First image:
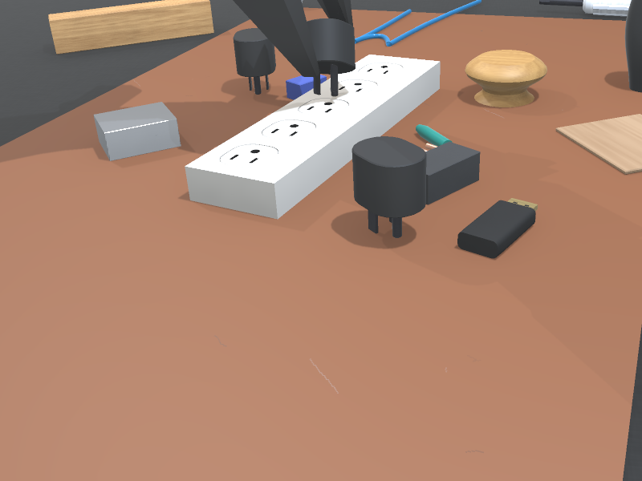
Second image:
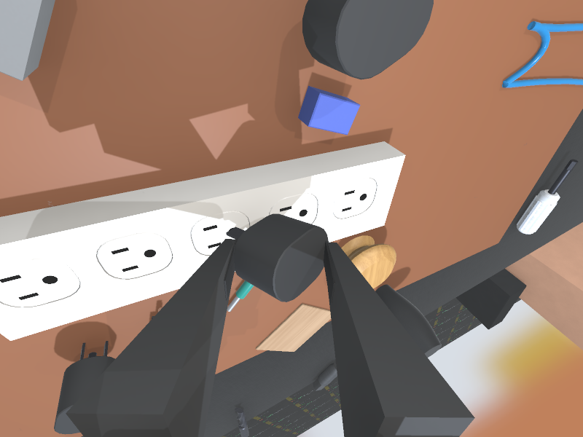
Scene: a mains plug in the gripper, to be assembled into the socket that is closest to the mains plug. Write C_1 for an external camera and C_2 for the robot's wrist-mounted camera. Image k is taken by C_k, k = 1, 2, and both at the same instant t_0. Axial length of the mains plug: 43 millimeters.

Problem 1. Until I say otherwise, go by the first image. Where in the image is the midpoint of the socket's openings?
[323, 106]
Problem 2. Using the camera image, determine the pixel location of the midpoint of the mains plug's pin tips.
[330, 94]
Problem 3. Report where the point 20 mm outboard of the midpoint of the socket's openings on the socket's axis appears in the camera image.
[321, 75]
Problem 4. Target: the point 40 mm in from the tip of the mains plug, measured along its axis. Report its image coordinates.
[328, 31]
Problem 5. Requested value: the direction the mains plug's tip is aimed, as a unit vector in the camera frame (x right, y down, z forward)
[0.03, 1.00, -0.01]
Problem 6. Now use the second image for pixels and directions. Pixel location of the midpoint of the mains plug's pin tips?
[241, 236]
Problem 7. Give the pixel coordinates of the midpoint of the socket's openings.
[222, 234]
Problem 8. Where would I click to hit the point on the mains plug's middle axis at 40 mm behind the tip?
[299, 261]
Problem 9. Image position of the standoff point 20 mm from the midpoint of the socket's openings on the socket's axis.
[231, 261]
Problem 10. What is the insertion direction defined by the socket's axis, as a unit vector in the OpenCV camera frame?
[-0.39, -0.60, 0.70]
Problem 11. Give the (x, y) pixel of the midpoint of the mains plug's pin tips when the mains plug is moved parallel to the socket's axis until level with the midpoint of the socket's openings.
[238, 230]
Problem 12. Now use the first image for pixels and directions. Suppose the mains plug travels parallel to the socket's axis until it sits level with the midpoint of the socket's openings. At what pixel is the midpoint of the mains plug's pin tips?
[330, 102]
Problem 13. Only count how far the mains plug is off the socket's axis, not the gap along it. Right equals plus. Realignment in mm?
-4.5 mm
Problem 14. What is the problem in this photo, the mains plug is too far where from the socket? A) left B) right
B
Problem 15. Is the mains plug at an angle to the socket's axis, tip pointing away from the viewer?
no
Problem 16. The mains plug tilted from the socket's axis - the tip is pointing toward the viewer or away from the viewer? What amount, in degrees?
toward, 29.8°
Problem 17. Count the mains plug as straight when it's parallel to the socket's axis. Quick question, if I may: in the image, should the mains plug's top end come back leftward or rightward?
It should come back 1.7° leftward.
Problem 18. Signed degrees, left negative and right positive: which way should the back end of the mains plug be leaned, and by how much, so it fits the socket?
-1.7°
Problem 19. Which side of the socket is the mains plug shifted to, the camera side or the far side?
The far side, 7.7 mm.
